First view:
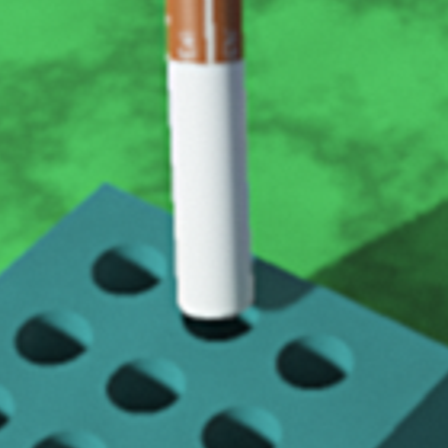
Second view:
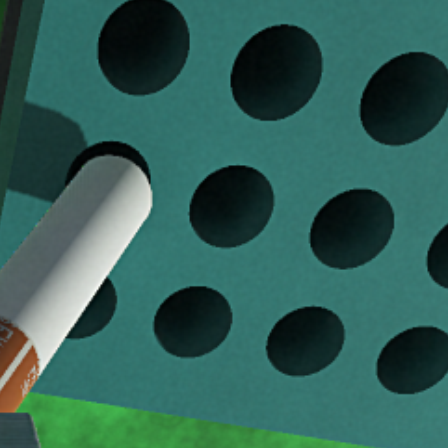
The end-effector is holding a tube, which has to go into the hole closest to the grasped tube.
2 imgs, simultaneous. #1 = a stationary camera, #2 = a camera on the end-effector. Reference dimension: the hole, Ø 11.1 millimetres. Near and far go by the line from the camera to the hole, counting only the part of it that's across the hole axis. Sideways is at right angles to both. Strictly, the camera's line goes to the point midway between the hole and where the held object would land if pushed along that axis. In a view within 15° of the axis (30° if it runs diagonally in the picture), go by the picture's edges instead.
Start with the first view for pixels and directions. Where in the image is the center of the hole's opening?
(220, 315)
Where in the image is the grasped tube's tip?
(216, 307)
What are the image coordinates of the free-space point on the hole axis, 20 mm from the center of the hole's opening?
(208, 213)
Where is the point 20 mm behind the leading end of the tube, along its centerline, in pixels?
(211, 170)
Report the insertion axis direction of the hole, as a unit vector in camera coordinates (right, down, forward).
[-0.02, 0.69, 0.73]
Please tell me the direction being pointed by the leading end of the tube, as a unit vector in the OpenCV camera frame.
[-0.01, 0.95, 0.31]
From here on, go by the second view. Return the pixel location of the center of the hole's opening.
(107, 184)
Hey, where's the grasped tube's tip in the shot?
(115, 190)
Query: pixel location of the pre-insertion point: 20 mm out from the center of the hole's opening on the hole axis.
(126, 243)
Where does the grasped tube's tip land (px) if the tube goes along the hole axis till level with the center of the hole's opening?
(113, 184)
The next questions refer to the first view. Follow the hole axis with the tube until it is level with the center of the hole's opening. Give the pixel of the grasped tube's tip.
(217, 319)
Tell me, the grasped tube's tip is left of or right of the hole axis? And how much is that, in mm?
left, 0.4 mm
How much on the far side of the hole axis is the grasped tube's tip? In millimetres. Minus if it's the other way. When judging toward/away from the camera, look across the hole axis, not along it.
-0.7
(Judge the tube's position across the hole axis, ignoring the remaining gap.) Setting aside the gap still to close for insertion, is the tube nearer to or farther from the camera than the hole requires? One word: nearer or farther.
nearer
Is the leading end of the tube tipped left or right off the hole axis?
left
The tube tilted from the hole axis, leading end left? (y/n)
yes
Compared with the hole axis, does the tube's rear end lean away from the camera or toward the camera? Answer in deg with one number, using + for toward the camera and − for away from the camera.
-29
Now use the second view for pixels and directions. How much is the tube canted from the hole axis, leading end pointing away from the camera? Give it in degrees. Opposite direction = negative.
-1
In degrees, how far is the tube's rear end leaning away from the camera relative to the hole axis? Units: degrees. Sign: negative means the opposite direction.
1
